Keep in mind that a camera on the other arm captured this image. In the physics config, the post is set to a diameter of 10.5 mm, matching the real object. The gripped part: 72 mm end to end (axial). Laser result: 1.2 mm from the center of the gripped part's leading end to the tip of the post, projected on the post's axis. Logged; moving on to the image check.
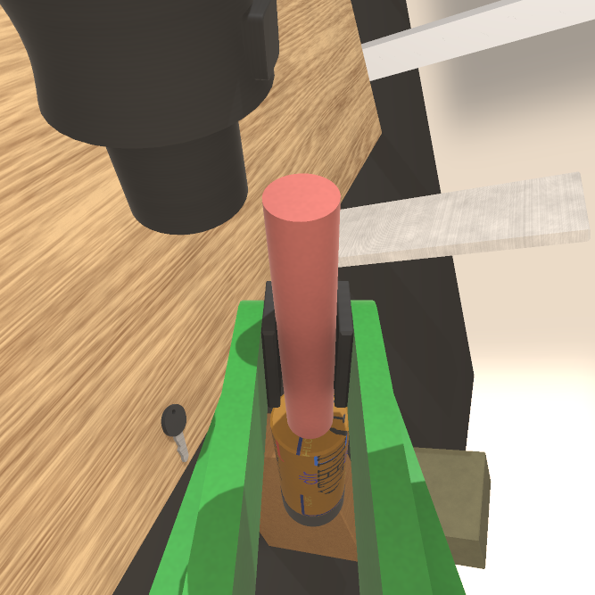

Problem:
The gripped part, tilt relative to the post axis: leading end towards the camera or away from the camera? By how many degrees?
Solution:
Away, 3.3 degrees
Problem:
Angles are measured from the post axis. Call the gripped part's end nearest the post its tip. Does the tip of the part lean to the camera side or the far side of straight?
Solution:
It leans to the far side, by 3.3°.
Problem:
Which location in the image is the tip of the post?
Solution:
(301, 196)
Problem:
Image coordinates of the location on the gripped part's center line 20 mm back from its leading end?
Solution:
(146, 33)
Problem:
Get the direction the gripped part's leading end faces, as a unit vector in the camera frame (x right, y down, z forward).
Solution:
[0.02, 0.59, 0.81]
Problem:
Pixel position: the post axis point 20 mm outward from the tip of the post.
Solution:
(294, 33)
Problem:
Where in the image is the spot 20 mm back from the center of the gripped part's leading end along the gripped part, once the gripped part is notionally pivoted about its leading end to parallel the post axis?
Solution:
(148, 27)
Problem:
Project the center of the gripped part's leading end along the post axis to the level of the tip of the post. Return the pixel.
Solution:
(191, 202)
